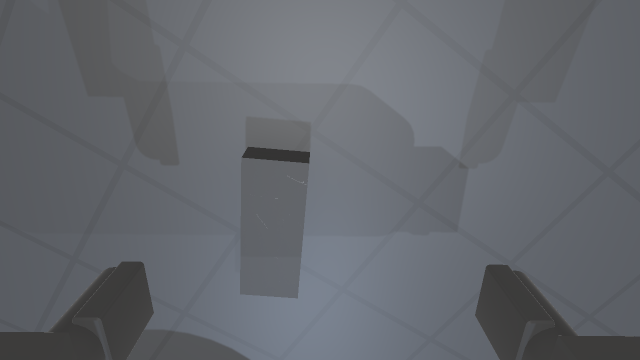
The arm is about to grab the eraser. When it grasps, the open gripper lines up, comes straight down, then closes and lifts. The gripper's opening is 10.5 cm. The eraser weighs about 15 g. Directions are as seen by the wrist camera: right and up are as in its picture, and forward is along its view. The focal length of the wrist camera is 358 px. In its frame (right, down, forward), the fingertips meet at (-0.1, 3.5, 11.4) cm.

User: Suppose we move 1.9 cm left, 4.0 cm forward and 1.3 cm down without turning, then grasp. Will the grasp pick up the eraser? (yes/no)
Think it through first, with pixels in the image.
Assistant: Open fingertips: (149, 289) and (393, 291)
Their height above the table: 0.9 cm
Way in: clear.
The fingers overlap it by 0.5 cm from their tips.
Width at the pads: 2.4 cm
Once gripped, the pads press on it head-on.
Weight: about 15 g
Center of mass: (273, 225), 2.7 cm horizontally from the middle of where it's gripped
The pads can hold that.
Answer: yes

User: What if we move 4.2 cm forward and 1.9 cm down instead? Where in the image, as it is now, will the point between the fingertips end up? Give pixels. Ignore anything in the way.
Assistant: (316, 303)
